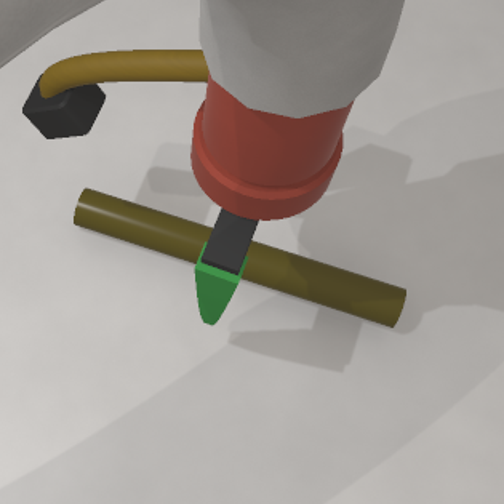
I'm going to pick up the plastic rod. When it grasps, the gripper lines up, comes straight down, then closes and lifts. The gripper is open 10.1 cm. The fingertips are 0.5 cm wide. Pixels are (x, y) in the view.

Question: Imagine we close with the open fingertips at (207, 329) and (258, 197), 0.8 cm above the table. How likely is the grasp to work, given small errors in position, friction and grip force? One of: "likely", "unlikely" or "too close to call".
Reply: likely
